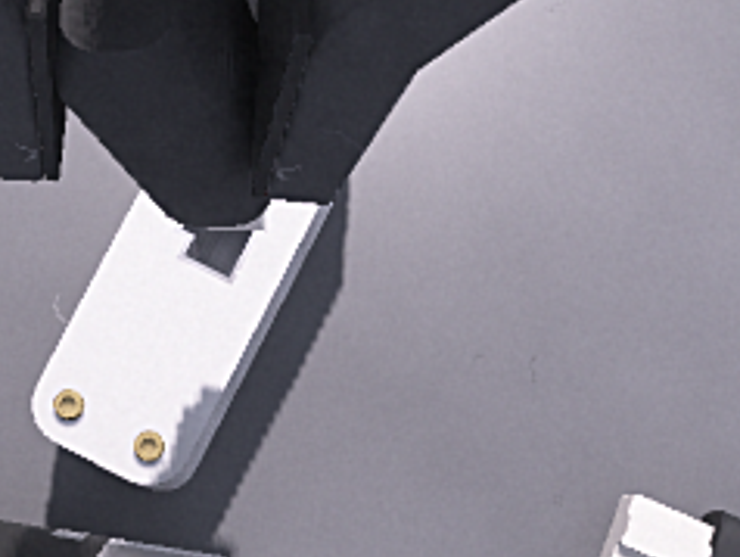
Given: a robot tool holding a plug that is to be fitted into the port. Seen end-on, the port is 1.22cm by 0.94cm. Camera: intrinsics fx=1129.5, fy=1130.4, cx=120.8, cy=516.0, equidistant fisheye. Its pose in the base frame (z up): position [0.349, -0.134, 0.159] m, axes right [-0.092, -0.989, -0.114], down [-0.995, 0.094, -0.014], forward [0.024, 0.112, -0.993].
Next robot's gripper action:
Tilt the plug's top 8° right, pivoting on its lower end. Turn it 23° clockwise, as seen from its top. Move the plug 2.2 mm left and 2.5 mm up in the image. Then slide it straight in.
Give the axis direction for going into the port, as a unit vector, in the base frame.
[0.00, 0.00, -1.00]
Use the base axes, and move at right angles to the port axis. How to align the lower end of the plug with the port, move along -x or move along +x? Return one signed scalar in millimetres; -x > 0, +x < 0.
-2.7
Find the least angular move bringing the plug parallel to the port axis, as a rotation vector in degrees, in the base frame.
[8, 0, 0]
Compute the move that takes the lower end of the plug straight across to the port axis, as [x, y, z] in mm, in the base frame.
[2.7, 2.0, 0.0]
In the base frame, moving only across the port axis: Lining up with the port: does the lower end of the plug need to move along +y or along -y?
+y
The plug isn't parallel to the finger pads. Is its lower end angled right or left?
right
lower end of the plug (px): (239, 182)
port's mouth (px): (226, 229)
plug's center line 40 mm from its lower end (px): (164, 50)
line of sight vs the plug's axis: 18°
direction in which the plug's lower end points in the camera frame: [0.25, -0.01, 0.97]
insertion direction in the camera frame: [0.11, 0.01, 0.99]
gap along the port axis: 29.9 mm
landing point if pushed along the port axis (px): (242, 246)
